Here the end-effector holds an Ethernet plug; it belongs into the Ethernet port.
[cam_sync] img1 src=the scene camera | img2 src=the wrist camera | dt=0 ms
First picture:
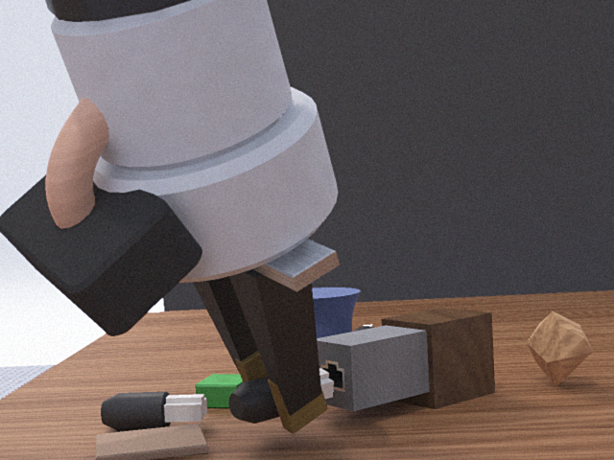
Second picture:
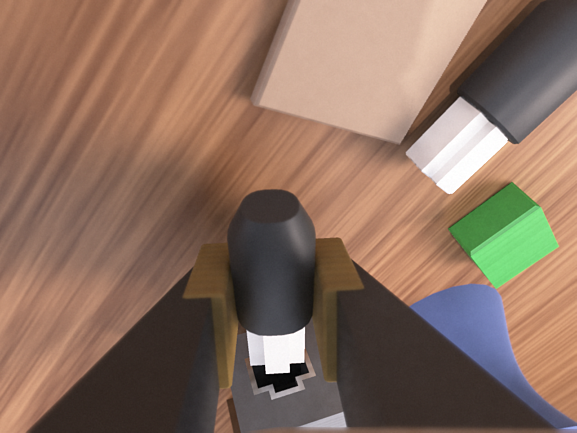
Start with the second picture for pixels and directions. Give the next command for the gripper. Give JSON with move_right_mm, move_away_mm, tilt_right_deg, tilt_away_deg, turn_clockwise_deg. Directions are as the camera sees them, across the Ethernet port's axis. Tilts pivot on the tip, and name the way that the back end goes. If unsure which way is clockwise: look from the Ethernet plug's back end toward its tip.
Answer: {"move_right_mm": 0.2, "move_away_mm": -1.4, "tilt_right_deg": -2, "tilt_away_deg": -3, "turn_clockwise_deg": -14}
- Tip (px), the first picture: (324, 383)
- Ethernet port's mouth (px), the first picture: (332, 378)
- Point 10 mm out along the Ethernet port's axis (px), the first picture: (313, 382)
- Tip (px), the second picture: (276, 351)
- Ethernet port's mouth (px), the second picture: (279, 367)
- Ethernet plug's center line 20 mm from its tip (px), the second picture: (274, 290)
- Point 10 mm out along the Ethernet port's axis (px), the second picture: (276, 342)
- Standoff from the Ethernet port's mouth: 4.3 mm
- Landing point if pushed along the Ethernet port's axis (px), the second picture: (277, 361)
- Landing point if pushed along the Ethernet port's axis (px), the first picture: (333, 381)
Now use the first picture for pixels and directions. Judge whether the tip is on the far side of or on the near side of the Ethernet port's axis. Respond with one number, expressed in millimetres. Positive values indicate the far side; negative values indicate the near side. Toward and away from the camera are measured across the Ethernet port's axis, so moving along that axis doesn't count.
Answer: 0.4
